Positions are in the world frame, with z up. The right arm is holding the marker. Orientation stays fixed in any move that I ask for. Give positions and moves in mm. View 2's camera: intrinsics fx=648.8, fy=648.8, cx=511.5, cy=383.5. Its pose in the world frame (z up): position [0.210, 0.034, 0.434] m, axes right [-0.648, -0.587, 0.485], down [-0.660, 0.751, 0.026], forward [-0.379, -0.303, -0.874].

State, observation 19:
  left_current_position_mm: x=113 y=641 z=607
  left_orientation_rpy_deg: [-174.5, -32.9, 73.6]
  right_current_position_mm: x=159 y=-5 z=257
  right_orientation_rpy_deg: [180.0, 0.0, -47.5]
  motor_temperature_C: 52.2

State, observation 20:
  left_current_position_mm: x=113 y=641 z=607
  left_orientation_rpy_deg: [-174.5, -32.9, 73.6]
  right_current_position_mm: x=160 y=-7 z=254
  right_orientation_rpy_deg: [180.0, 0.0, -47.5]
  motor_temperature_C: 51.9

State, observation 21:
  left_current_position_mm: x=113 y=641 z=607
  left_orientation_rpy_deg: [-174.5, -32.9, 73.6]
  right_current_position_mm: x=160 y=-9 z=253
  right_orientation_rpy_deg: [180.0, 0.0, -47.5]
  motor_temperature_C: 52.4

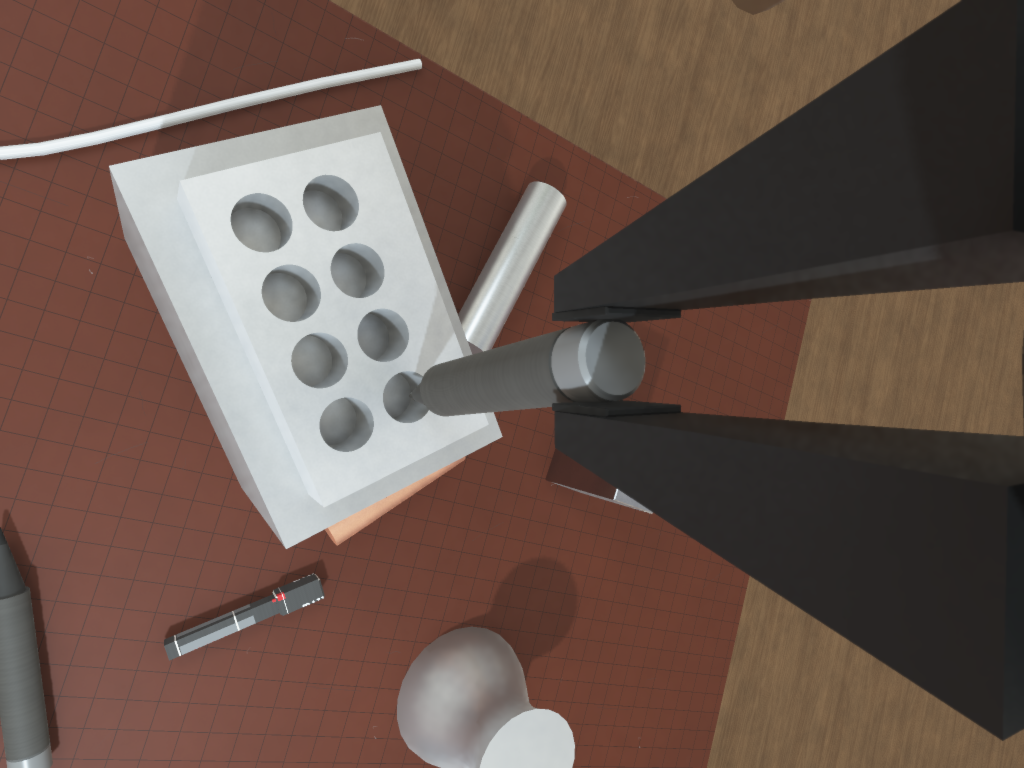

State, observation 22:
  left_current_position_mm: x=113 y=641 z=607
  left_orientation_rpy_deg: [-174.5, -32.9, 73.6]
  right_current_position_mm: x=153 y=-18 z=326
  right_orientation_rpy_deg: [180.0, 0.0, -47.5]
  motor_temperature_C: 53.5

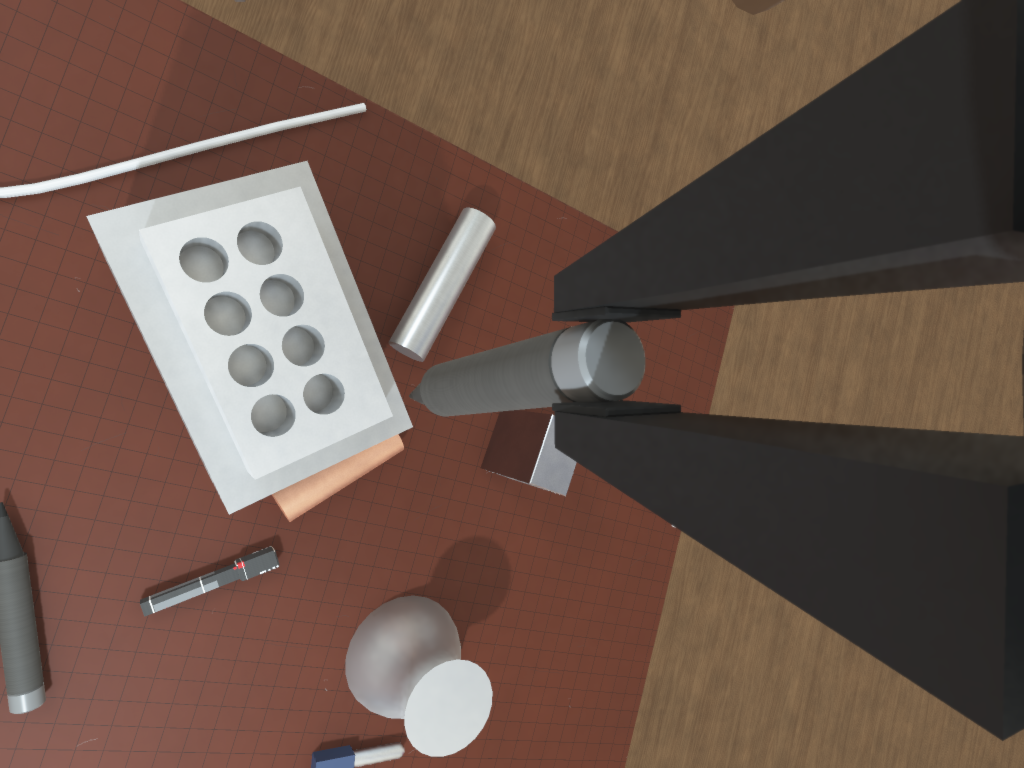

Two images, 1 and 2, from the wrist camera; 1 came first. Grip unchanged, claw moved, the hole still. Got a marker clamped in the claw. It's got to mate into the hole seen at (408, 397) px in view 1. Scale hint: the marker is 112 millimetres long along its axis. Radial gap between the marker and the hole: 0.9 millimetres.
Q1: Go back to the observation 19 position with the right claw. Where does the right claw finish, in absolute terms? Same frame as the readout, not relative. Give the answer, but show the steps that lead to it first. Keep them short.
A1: Now at x=153 y=-18 z=326
Move by x=6 y=13 z=-69
x: 153 + 6 = 159
y: -18 + 13 = -5
z: 326 - 69 = 257
Answer: x=159 y=-5 z=257

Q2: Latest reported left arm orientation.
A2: [-174.5, -32.9, 73.6]

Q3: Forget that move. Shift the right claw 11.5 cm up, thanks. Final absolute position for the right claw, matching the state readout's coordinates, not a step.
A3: x=153 y=-18 z=441
